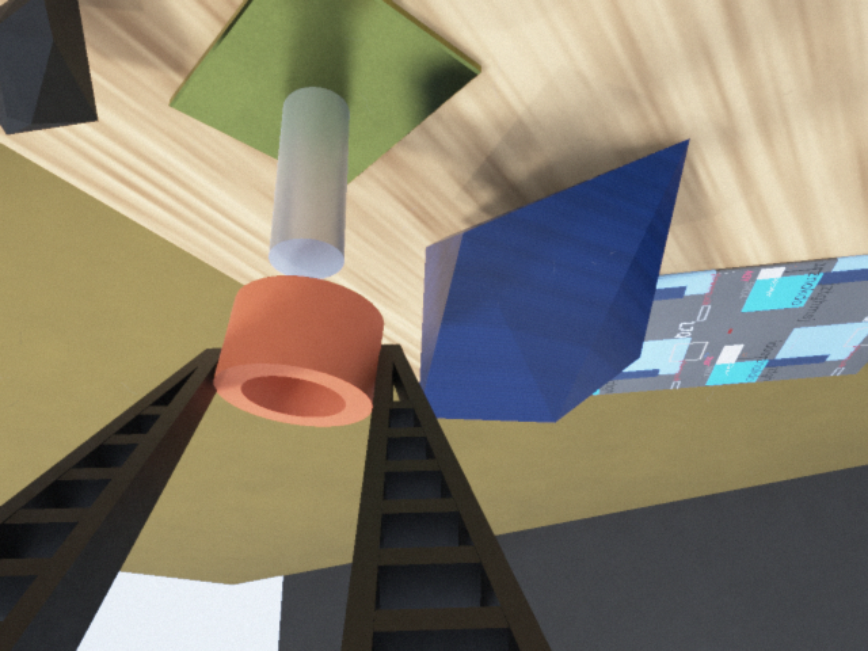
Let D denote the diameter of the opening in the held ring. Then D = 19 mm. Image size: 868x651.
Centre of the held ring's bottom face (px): (310, 314)
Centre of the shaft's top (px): (306, 260)
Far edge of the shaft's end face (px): (305, 279)
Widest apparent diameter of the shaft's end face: 76 px
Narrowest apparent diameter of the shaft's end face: 41 px
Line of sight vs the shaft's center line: 57°
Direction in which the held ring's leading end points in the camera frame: [0.10, -0.87, 0.48]
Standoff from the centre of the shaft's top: 12.3 mm
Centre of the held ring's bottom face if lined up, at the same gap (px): (303, 313)
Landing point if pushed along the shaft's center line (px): (314, 260)
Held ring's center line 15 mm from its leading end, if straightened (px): (306, 386)
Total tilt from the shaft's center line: 7°
